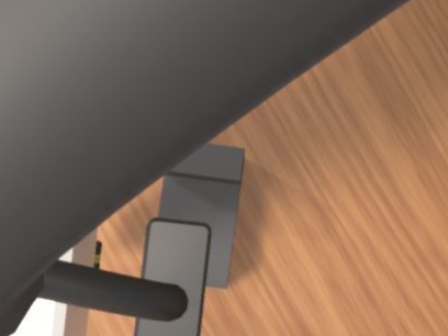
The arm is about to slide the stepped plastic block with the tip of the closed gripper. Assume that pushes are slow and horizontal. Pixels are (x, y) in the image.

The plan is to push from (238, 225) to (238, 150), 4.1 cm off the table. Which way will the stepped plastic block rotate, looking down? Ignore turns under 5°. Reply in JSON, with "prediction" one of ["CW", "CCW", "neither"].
{"prediction": "CCW"}
